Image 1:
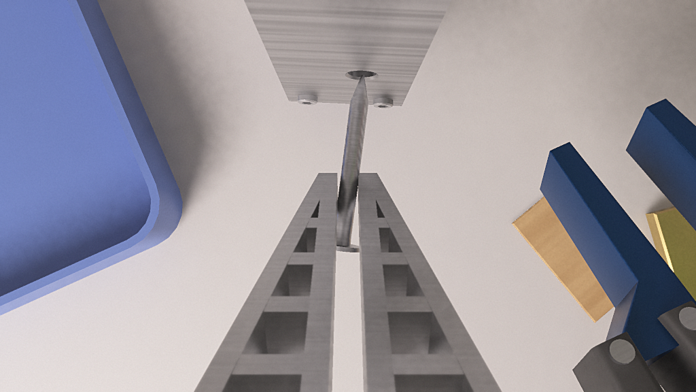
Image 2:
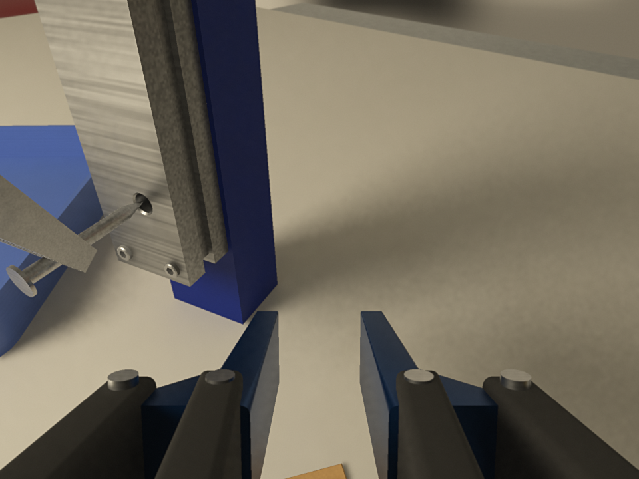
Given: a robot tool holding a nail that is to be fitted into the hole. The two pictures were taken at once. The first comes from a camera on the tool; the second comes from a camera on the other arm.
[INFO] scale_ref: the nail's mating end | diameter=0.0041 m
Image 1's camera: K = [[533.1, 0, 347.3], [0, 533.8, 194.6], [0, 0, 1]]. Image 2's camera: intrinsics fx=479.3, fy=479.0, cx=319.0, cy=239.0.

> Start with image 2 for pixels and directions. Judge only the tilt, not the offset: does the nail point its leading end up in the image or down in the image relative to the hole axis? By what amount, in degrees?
0°

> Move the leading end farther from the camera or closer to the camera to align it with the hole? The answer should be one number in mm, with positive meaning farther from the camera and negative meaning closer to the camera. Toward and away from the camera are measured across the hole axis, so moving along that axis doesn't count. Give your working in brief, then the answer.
Image 2: leading end at [141, 201], hole at [142, 204]
Image 1: leading end at [362, 75], hole at [361, 75]
Let g be the gap along the axis, d the offset away from image 2's camera, and s the offset downward in image 2
s ≈ -0.7 mm
In image 2 it looks -0.2 mm out along the axis: 0.83 g + 0.56 d = -0.2
In image 1 it looks 0.2 mm across the axis (right is positive): -0.82 d + 0.57 s = 0.2
Solving: g = 0.3 mm, d = -0.7 mm
Final answer: 0.7

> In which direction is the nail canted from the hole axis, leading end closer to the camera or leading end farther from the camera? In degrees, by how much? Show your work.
Leading end at [141, 201]
30 mm back along its center line: [51, 261]
If it were straight, that would be at [54, 258]
The difference has a component of 5.6 px farther from the camera
At about 1.75 px/mm, that's 5.6 / 1.75 = 3.2 mm
Its tail end leans asin(3.2 / 30) = 6° that way, so its leading end points closer to the camera
Final answer: closer, 6°

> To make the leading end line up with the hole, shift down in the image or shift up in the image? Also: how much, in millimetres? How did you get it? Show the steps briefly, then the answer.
Leading end at [141, 201], hole at [142, 204]
Gap along the axis ≈ 0.2 mm
Pushed straight in, it lands at [142, 201]
Its miss has a component of 2.3 px up in the image
Scale that way ≈ 3.54 px/mm
Offset = 2.3 / 3.54 = 0.6 mm
Final answer: down, 0.6 mm

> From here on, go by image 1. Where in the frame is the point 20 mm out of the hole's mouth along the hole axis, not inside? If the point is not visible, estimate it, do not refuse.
[358, 165]

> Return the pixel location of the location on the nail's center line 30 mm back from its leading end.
[345, 210]

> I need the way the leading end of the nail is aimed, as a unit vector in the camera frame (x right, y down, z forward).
[0.13, -0.99, 0.00]

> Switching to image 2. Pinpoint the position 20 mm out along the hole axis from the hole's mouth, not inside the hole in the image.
[88, 240]

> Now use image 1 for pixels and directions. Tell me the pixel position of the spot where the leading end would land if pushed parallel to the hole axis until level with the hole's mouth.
[362, 74]

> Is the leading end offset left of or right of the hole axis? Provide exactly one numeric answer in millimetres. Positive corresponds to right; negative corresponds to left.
0.2

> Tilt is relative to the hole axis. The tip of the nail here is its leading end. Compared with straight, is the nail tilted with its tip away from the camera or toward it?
It's tilted with its tip toward the camera.
